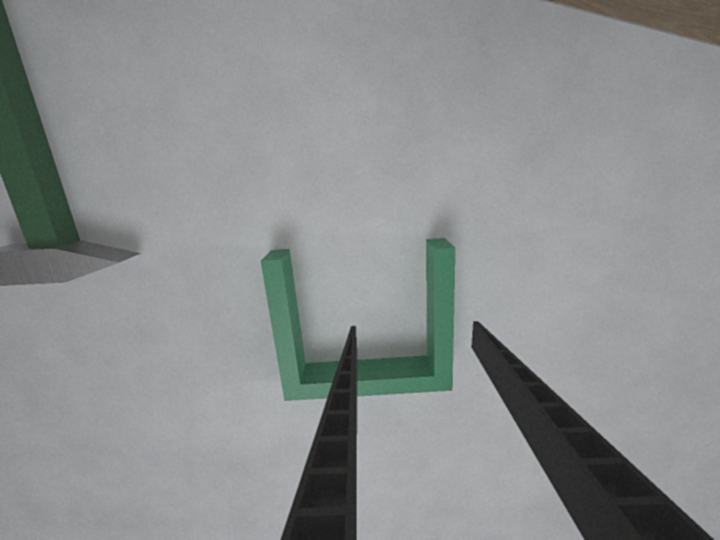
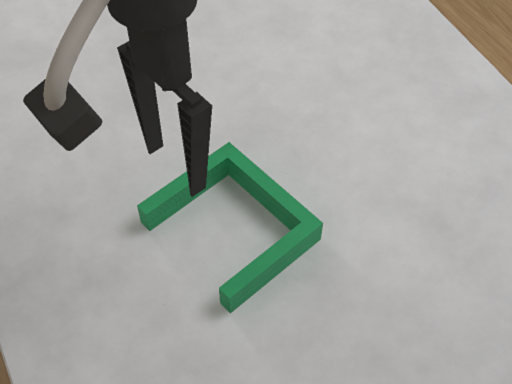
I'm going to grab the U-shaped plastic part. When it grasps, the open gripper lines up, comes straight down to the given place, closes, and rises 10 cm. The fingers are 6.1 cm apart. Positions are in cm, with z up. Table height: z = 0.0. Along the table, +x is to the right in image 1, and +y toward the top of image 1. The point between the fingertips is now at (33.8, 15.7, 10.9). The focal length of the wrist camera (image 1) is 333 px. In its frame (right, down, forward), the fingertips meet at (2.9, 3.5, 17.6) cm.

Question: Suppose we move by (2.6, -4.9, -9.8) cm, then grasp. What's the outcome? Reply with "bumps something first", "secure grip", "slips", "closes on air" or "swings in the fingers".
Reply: secure grip
